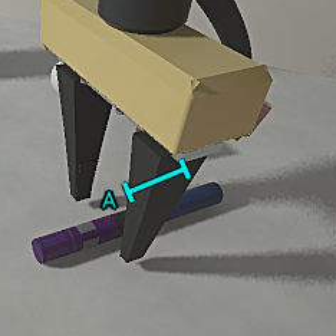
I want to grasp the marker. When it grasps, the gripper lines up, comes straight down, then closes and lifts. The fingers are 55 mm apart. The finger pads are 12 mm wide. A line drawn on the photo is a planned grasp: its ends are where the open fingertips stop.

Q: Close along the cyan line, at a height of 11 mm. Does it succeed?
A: No
